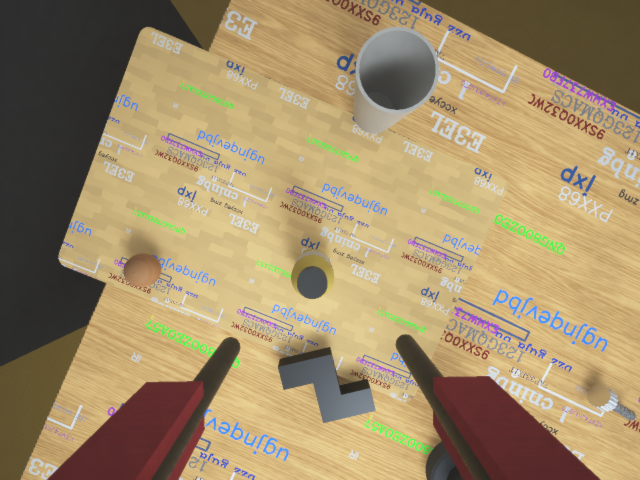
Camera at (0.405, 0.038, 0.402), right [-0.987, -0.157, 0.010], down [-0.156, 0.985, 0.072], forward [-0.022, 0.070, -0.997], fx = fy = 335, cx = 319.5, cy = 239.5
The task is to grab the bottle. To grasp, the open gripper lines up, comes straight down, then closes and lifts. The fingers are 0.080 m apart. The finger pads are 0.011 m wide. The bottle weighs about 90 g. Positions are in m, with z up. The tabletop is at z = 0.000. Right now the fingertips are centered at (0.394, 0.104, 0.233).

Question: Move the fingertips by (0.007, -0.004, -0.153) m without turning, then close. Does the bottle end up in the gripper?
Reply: Yes.
